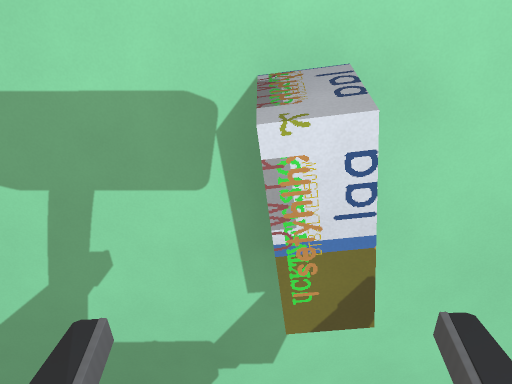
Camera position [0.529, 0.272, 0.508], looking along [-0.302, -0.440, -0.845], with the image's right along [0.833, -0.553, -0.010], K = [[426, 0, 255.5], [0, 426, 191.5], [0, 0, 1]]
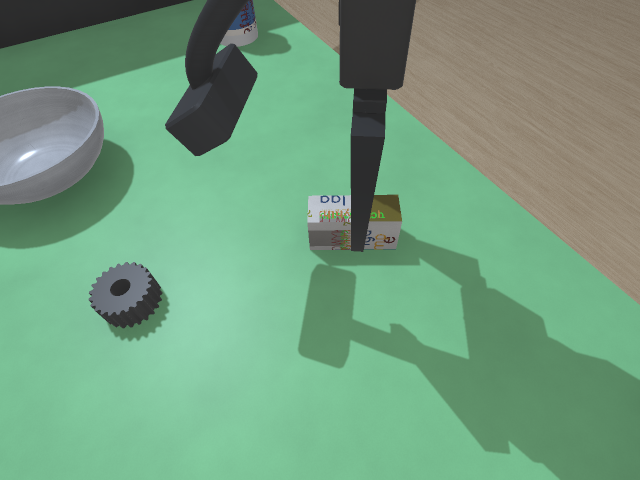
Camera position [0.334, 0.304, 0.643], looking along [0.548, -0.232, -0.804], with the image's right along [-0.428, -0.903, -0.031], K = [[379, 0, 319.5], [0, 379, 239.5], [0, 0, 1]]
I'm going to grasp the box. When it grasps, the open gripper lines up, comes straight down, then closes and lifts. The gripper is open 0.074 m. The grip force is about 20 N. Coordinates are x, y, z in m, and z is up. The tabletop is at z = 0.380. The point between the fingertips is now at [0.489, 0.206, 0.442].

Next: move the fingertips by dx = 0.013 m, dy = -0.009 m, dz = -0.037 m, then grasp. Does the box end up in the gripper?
Yes.

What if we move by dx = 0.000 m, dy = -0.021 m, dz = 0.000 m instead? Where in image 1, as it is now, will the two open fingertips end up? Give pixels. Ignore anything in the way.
[168, 374] and [465, 370]
